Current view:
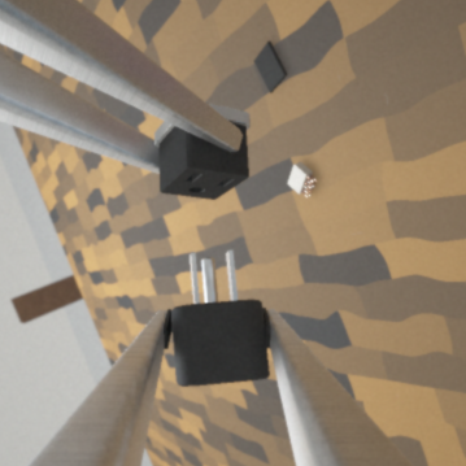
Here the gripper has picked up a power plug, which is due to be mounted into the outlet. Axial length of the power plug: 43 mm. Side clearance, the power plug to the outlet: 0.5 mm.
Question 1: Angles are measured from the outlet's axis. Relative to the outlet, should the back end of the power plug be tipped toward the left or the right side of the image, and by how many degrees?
Toward the left side, 3 degrees
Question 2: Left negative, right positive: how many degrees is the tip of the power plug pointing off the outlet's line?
-3°
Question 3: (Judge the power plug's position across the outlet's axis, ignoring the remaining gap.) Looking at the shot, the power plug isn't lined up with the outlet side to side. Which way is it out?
Right
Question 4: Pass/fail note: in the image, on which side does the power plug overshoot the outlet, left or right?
Right
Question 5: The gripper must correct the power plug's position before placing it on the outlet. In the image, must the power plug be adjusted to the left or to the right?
To the left
